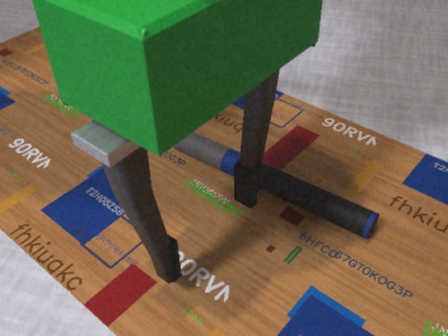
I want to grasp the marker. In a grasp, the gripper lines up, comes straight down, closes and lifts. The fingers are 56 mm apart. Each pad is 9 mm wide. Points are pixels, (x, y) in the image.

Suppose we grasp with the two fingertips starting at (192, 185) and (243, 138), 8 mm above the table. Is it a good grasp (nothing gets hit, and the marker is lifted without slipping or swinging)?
Yes.
